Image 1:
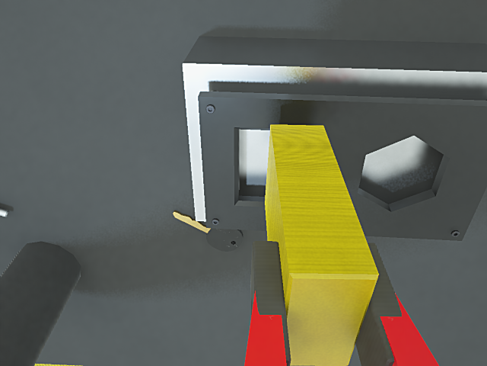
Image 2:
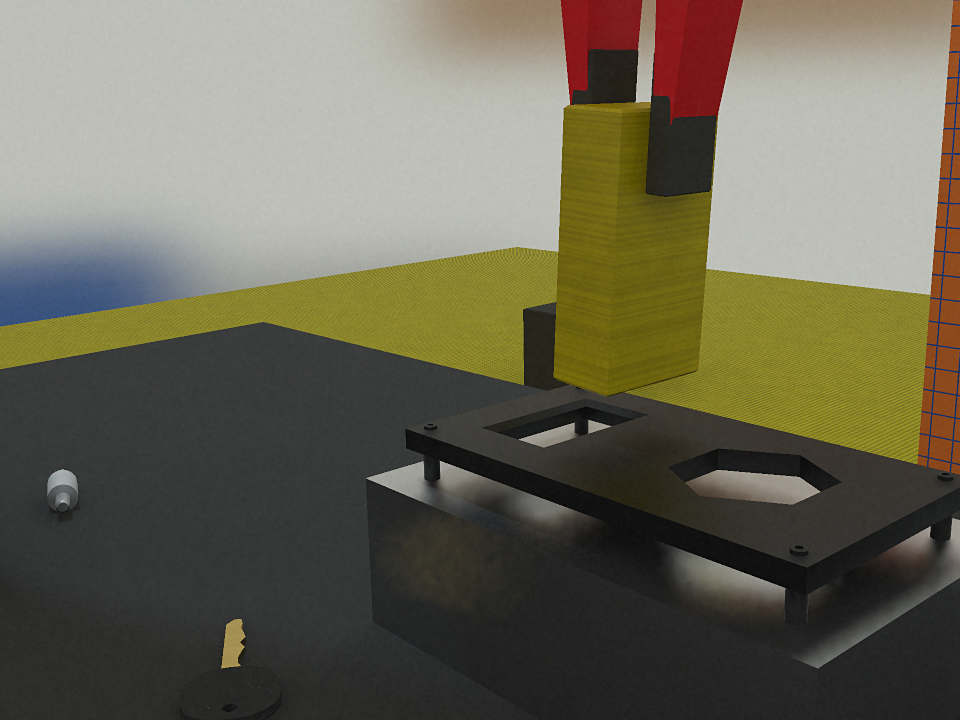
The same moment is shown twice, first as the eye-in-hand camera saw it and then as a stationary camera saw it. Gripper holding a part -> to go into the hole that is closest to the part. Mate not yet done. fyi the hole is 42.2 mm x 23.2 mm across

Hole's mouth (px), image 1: (261, 170)
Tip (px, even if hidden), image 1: (291, 165)
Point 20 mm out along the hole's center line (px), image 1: (260, 194)
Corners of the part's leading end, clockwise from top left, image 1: (272, 125), (320, 126), (309, 200), (266, 200)
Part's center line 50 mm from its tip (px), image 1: (307, 246)
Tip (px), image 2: (626, 376)
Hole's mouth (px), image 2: (566, 421)
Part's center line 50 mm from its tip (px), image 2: (636, 212)
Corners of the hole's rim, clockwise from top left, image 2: (490, 427), (586, 400), (639, 414), (543, 444)
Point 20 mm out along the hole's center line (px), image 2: (566, 358)
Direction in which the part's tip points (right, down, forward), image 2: [-0.02, 0.96, 0.29]
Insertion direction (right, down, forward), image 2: [0.02, 0.97, 0.24]
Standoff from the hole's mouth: 14 mm
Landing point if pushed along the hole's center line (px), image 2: (626, 421)
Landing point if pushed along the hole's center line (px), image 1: (290, 149)
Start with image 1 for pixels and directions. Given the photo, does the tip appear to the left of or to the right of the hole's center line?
Right
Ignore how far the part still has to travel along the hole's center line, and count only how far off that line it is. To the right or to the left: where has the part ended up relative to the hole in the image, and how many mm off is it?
To the right, 14 mm
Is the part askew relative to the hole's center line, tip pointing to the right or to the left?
Left
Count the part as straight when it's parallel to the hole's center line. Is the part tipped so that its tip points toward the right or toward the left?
Its tip points toward the left.
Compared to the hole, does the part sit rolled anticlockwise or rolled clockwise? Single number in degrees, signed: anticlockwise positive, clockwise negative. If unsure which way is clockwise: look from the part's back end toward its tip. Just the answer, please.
-1
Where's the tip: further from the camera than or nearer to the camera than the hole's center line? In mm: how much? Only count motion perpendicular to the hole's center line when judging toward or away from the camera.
Nearer, 12 mm
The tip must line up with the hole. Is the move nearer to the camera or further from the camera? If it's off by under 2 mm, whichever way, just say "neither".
Further
